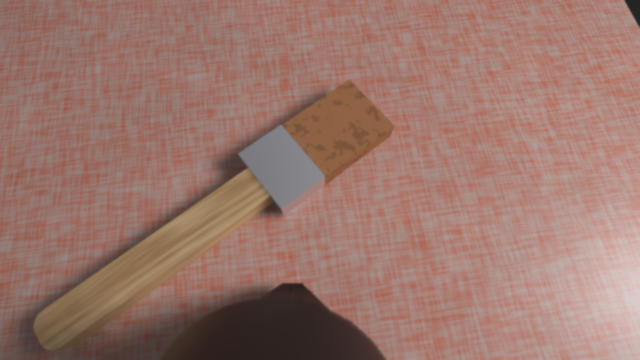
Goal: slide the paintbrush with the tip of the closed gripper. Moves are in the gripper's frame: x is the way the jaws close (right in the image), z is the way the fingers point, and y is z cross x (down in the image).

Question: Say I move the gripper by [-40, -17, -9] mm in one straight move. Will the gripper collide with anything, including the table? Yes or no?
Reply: No

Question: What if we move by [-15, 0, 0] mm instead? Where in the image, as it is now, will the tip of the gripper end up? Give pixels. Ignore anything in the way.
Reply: [258, 290]
